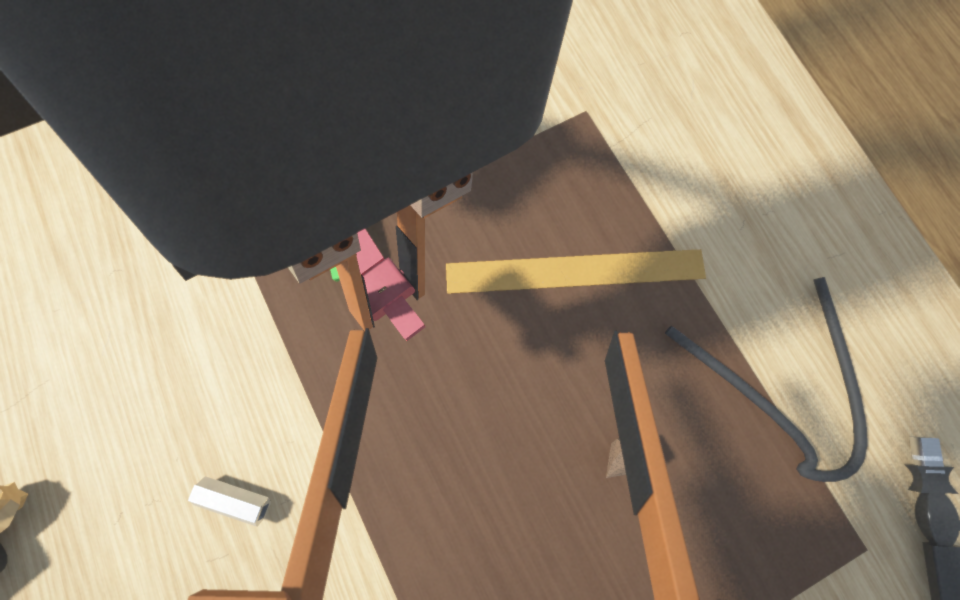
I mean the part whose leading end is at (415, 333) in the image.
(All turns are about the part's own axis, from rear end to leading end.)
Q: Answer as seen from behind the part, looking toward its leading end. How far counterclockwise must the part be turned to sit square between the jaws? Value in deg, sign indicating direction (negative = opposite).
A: 15
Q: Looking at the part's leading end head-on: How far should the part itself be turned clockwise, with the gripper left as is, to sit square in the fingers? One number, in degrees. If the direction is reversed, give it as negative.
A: 15
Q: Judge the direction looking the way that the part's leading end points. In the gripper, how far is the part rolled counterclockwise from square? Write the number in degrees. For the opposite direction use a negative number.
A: -15
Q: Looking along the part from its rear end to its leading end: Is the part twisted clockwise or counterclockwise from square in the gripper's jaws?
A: clockwise
